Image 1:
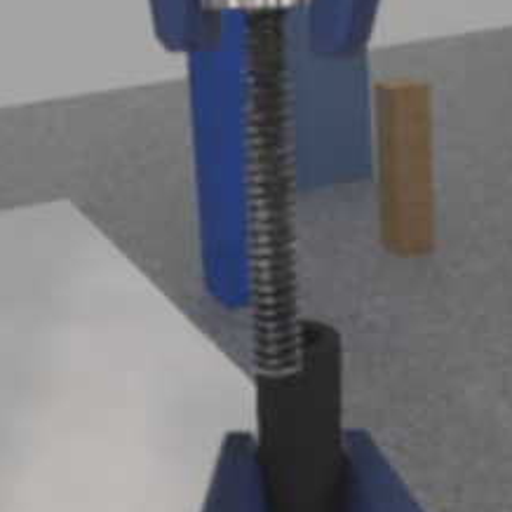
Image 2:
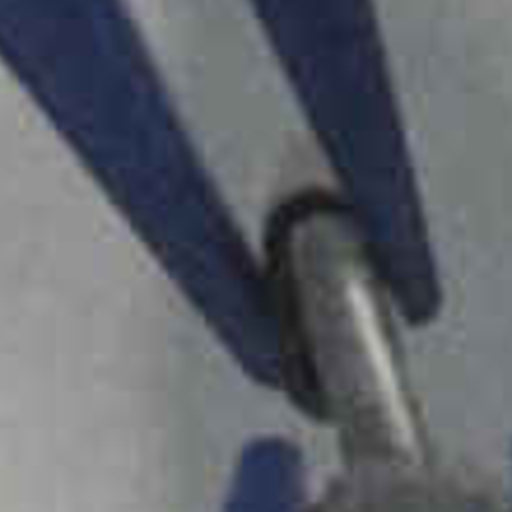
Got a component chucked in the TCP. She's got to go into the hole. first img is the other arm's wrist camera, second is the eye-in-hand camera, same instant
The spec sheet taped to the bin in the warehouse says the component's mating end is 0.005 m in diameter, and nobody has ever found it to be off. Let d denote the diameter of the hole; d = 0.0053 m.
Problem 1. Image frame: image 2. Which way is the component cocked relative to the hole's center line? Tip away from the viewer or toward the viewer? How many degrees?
9 degrees toward

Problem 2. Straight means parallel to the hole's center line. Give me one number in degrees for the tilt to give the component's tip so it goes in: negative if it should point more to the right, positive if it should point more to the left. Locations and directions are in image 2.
-2°

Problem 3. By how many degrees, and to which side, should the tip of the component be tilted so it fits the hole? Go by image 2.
2° to the right

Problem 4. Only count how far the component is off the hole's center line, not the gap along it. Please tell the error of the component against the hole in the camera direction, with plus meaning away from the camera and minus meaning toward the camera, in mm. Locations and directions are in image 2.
-9 mm

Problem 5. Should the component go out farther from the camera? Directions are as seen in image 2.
Yes
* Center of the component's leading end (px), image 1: (276, 368)
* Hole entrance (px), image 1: (297, 336)
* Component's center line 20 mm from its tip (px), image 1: (269, 159)
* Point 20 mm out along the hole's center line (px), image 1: (293, 146)
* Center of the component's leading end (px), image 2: (326, 244)
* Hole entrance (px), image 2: (339, 364)
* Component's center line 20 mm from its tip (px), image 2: (370, 400)
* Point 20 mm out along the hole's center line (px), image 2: (364, 491)
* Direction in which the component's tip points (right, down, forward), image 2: [-0.04, -0.24, 0.97]
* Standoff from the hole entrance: 0 mm
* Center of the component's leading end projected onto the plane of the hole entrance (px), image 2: (325, 242)
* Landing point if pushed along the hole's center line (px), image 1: (276, 373)

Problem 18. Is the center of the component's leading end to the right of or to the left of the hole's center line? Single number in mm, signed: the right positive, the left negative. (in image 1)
-2

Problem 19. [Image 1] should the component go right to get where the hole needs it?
yes

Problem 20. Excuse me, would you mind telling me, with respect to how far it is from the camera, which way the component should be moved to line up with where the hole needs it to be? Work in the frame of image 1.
Farther from the camera

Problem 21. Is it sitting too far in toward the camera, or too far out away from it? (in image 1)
Too far in toward the camera
